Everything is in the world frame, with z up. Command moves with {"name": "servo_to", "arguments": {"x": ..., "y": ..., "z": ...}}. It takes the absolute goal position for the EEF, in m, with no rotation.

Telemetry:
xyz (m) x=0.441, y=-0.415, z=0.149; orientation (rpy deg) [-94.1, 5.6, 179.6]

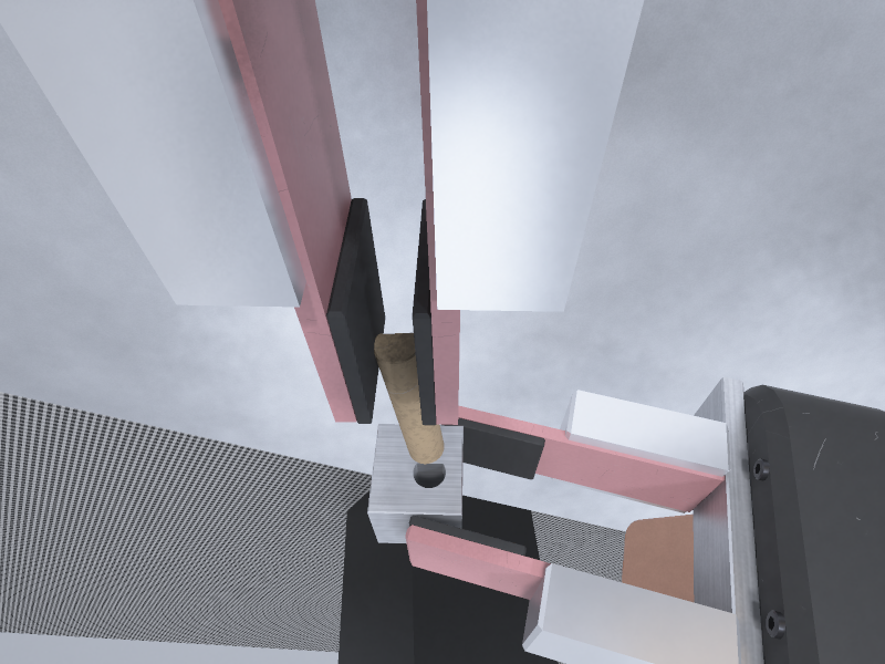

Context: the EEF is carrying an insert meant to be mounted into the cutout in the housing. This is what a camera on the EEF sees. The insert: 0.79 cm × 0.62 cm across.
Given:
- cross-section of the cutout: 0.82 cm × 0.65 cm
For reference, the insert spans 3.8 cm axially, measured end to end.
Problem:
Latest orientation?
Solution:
[-94.1, 5.6, 179.6]

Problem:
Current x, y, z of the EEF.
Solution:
x=0.441, y=-0.415, z=0.149
